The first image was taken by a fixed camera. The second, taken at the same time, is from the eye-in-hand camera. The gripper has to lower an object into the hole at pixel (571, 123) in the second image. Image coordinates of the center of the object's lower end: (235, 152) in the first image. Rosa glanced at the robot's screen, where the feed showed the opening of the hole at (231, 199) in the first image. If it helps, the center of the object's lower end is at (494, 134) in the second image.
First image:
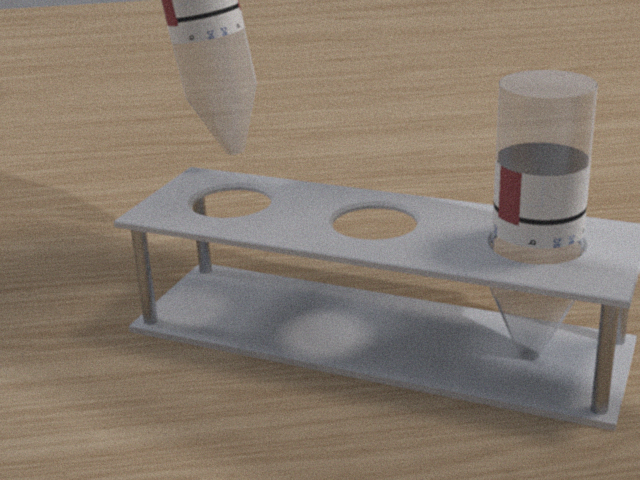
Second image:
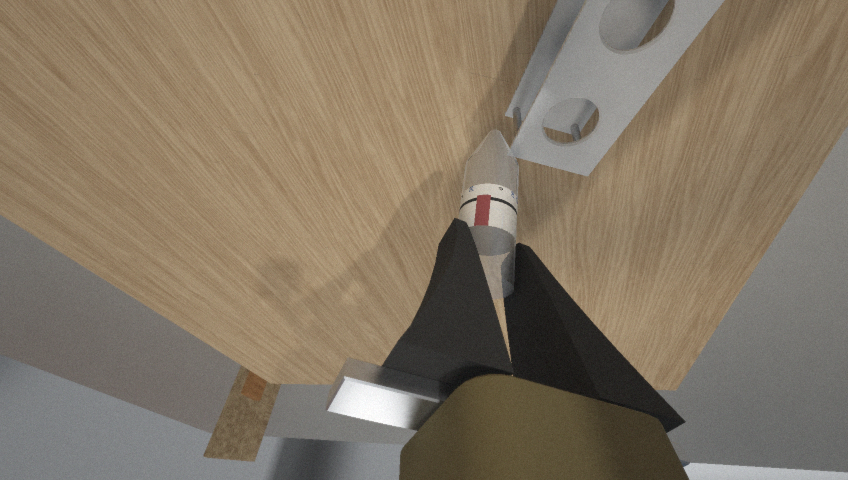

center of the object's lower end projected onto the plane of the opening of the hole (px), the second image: (494, 131)
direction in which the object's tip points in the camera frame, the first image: [0.19, 0.91, 0.36]
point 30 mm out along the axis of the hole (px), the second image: (579, 159)
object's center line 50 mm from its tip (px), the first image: (204, 20)
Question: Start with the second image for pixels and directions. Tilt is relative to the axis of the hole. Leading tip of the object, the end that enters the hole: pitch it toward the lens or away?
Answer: Away
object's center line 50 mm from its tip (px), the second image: (488, 209)
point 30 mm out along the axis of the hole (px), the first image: (223, 116)
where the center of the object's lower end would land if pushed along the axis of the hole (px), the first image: (236, 158)
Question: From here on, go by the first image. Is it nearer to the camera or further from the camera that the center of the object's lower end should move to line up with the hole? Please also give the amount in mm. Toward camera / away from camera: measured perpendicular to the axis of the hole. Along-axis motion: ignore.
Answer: nearer, 39.2 mm
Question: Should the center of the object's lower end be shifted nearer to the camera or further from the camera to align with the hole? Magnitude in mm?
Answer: nearer, 39.2 mm
